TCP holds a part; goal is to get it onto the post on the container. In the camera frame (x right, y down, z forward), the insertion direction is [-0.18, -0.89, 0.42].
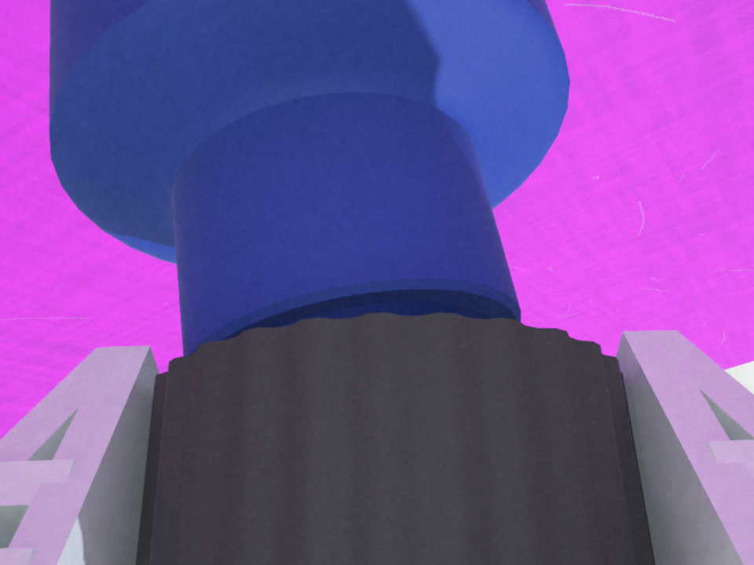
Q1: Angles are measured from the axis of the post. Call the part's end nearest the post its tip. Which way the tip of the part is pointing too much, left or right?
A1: It points too much to the right.

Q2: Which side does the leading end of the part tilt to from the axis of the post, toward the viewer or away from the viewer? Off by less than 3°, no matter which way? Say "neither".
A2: neither

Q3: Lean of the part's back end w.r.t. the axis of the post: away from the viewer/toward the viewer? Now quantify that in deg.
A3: 0°

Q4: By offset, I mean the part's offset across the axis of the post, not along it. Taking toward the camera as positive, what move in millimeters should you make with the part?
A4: -4 mm

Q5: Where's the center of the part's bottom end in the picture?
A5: (387,398)

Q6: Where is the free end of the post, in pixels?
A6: (357,360)

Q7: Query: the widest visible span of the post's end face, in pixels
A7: 327 px

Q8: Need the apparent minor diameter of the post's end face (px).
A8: 108 px

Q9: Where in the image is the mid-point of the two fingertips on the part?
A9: (387,406)

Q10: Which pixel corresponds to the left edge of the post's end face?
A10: (198,390)

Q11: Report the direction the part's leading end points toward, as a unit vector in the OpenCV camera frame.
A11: [-0.03, -0.91, 0.42]

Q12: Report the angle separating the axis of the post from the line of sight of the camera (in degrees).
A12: 71°

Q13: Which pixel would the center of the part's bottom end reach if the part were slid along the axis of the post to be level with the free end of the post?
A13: (377,341)
